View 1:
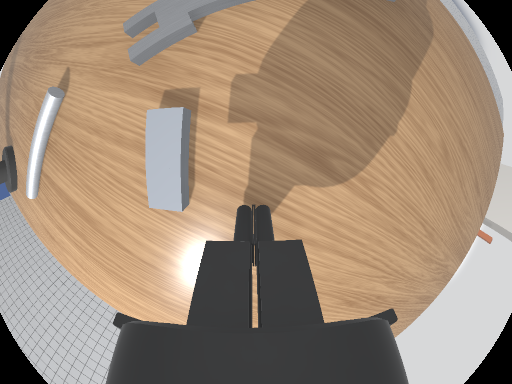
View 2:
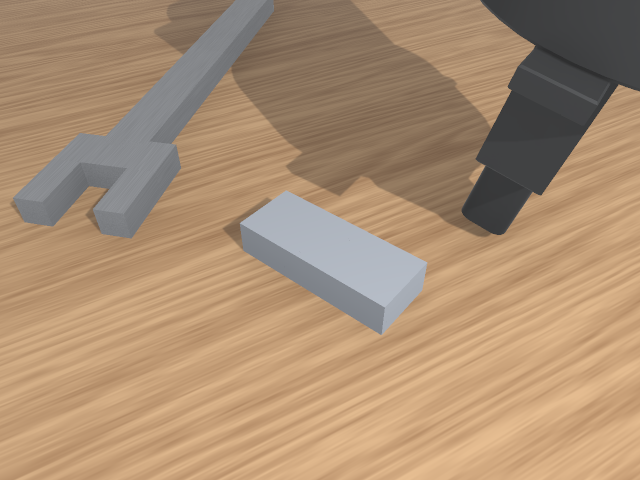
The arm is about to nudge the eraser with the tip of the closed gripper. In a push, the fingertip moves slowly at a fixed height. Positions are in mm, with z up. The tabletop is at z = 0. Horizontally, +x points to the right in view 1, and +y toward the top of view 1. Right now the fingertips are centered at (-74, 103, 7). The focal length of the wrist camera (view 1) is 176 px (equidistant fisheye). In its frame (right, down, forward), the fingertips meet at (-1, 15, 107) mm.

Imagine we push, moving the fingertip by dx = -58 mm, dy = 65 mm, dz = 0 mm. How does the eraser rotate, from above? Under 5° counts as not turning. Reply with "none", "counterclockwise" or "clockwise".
counterclockwise
